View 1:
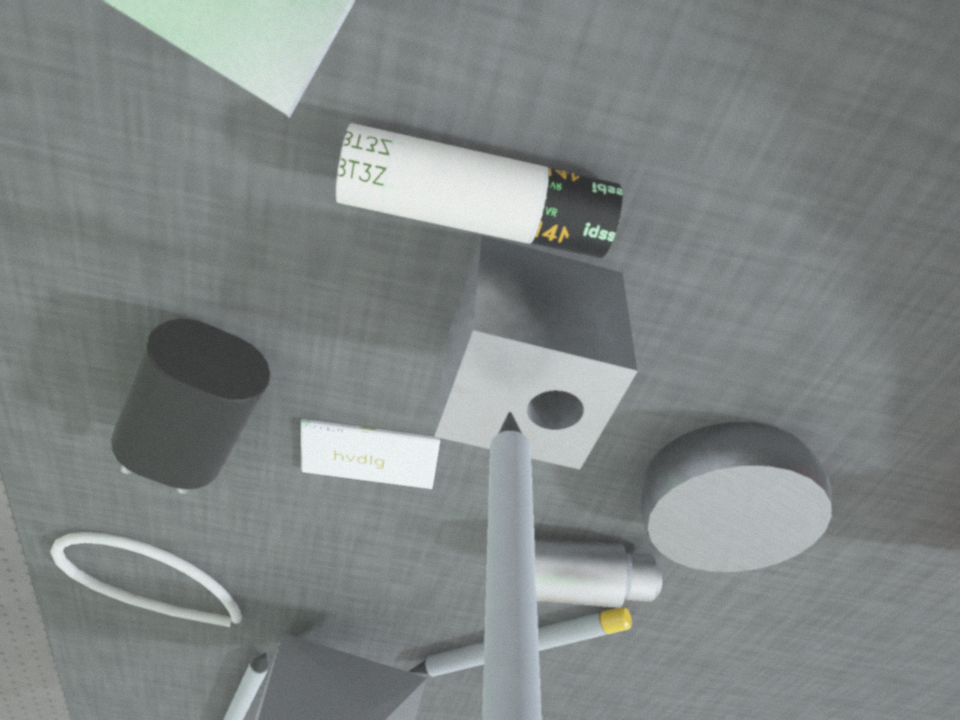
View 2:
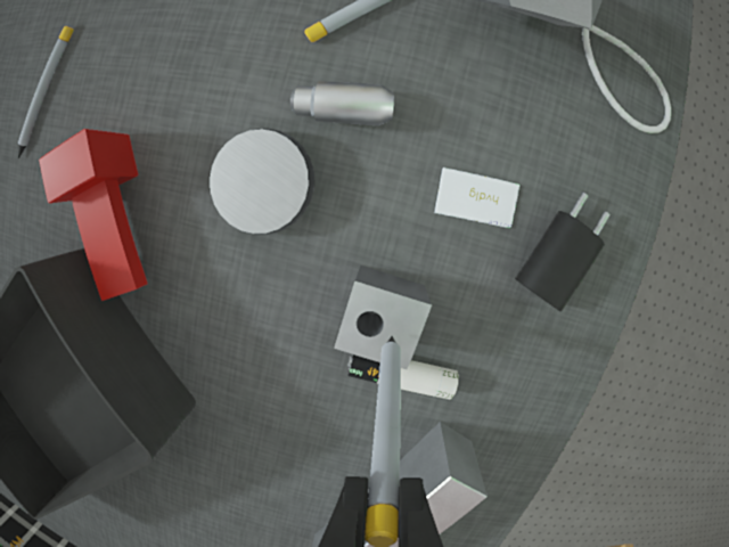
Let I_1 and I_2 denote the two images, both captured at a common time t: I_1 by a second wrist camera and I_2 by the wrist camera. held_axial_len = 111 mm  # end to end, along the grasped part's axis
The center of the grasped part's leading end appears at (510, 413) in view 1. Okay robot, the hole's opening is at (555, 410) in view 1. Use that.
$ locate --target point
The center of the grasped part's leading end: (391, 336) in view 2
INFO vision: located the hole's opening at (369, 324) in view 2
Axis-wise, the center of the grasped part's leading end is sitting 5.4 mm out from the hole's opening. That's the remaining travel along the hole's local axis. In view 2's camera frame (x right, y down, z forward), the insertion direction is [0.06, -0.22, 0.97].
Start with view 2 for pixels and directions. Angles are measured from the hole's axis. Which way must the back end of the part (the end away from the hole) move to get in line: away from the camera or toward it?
Toward it
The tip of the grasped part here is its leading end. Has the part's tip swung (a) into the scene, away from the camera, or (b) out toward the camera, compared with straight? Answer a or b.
b
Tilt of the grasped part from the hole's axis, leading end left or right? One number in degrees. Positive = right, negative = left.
1
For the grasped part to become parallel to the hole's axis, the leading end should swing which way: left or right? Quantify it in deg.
Left, 1 degree
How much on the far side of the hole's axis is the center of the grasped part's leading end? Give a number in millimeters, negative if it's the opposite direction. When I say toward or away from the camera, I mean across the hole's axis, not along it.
3.9
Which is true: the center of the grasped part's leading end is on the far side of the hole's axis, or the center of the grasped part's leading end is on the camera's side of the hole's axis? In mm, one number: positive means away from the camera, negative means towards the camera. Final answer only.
3.9
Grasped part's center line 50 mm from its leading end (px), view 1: (510, 579)
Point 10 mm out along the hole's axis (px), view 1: (556, 441)
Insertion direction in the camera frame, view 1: [0.06, -0.67, 0.74]
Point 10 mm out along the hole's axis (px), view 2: (368, 331)
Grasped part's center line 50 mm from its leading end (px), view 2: (388, 402)
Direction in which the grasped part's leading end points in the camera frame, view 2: [0.08, -0.37, 0.93]
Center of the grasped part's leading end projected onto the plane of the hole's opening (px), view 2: (391, 332)
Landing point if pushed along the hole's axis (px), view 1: (510, 397)
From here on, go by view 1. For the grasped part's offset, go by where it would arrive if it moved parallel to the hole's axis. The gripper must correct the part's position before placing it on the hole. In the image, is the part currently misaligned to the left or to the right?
To the left
